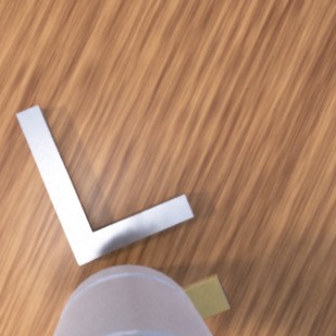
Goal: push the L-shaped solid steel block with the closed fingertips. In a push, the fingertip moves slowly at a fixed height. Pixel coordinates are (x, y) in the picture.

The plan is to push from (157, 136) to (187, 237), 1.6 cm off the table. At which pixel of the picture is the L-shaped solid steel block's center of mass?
(91, 199)

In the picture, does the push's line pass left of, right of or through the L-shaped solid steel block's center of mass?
Right of it

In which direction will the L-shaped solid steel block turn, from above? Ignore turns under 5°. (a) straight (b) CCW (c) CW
c
